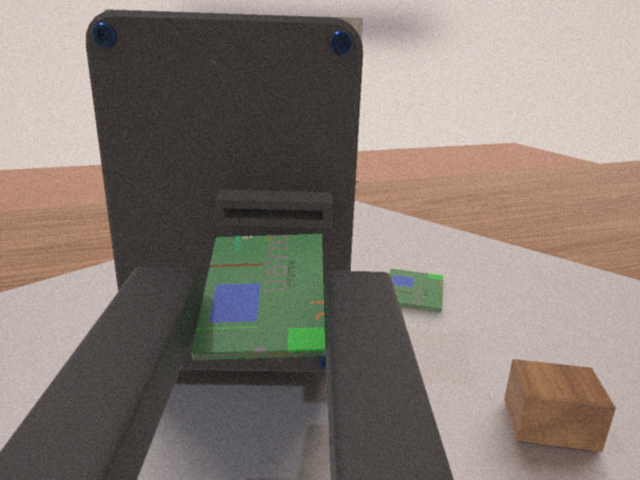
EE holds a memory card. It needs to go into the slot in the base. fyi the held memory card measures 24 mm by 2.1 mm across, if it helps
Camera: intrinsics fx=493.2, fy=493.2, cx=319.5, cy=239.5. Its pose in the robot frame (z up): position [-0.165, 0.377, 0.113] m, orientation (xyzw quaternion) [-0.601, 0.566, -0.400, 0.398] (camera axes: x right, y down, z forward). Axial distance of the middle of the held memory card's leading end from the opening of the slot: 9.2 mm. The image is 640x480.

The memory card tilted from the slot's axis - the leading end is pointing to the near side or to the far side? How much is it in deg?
near side, 19 deg
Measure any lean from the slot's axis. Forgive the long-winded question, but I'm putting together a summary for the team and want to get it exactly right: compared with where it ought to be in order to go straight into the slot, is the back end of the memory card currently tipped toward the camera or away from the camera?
Away
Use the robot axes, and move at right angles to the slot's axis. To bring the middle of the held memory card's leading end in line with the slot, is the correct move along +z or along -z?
+z
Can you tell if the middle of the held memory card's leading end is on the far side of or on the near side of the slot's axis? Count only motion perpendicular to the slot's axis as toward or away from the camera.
far side
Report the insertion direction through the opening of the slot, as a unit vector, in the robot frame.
[1.00, 0.05, 0.00]
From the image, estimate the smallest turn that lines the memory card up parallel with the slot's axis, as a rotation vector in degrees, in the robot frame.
[-1, 20, -1]
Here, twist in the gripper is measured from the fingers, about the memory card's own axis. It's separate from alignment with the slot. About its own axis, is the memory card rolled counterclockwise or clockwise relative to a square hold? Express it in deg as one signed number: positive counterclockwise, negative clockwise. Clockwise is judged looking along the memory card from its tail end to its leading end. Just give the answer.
4
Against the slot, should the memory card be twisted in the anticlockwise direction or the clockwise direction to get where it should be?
clockwise
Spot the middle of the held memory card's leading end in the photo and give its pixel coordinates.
(269,238)
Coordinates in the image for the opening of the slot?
(273,214)
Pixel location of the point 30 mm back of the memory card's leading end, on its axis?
(259,346)
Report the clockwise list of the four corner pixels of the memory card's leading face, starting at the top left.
(216,236), (321,233), (321,240), (217,243)
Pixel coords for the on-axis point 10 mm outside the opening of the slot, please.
(270,228)
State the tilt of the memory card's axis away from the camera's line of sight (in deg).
41 deg
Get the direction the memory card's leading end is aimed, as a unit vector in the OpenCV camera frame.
[-0.02, -0.66, 0.75]
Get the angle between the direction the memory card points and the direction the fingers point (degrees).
18 deg
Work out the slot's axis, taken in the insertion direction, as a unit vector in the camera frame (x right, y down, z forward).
[-0.01, -0.36, 0.93]
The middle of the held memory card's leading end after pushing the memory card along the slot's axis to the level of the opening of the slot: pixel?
(272,225)
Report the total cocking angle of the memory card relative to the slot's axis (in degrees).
20 deg
